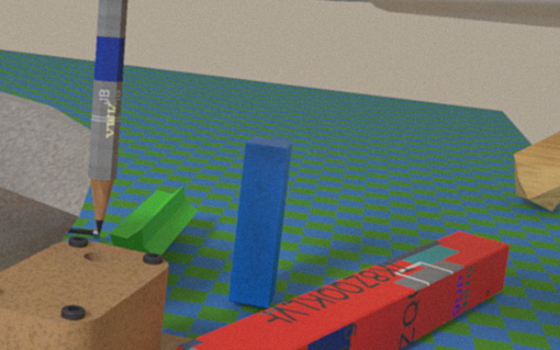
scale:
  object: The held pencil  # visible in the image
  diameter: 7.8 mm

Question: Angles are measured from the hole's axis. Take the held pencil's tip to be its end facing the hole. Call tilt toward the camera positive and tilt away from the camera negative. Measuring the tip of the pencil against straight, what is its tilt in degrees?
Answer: +4°
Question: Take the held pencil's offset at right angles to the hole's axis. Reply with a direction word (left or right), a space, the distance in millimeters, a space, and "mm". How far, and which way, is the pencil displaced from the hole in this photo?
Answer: left 1 mm
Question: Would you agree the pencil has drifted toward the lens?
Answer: Yes
